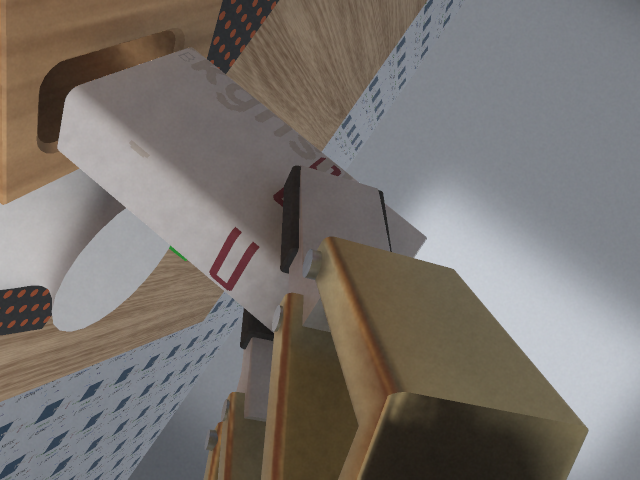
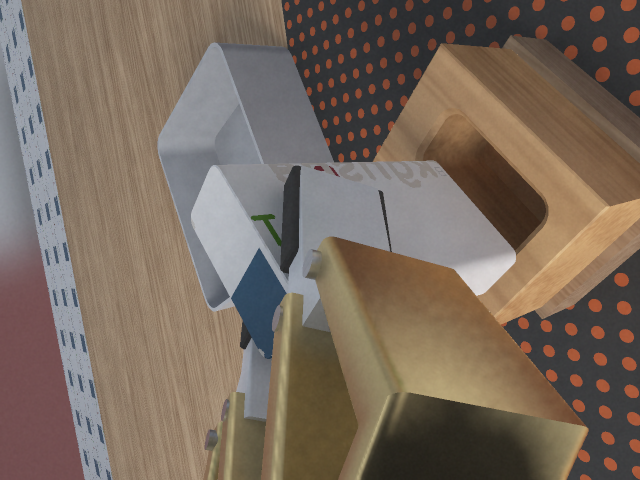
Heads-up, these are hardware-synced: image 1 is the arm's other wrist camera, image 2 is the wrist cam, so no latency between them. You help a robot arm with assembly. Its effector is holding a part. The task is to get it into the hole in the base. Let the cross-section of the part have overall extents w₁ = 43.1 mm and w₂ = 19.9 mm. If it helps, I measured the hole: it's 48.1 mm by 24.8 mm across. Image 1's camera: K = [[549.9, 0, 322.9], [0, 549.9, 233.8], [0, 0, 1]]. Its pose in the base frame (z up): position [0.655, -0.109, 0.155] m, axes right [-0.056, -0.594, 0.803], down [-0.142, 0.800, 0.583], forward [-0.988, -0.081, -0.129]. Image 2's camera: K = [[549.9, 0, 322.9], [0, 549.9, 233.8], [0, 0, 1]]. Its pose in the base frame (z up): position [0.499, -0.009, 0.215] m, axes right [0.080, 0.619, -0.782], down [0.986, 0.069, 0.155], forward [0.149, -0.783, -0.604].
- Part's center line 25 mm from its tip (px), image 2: (403, 233)
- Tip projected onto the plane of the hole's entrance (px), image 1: (95, 70)
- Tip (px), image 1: (130, 95)
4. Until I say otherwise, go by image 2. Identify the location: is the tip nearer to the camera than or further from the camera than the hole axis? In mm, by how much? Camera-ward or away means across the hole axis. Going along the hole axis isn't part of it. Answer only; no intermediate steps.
1.6 mm further
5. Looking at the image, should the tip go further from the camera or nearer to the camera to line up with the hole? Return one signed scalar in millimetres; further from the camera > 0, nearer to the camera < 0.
-1.6
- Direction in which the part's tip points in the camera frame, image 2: [0.75, -0.10, 0.65]
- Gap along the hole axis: 11.6 mm
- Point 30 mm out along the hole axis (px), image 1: (201, 149)
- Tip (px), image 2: (455, 225)
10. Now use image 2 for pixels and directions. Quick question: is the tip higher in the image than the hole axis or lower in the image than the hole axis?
Lower
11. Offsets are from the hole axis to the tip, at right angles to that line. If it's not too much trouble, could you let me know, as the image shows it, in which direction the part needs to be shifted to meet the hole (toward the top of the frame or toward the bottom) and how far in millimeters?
Toward the top of the frame, 12.0 mm
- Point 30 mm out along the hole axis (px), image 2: (412, 194)
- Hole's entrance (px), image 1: (117, 88)
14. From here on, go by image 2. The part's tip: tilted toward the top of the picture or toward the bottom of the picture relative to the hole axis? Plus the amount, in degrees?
3 deg down
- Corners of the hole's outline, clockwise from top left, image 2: (450, 106), (550, 210), (500, 263), (414, 162)
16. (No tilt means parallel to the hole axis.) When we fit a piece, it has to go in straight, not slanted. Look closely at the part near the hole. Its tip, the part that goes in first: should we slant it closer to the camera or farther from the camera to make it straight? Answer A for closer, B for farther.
A
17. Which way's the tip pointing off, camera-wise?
Away from the camera.
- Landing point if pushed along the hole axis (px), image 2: (477, 220)
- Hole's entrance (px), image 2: (474, 183)
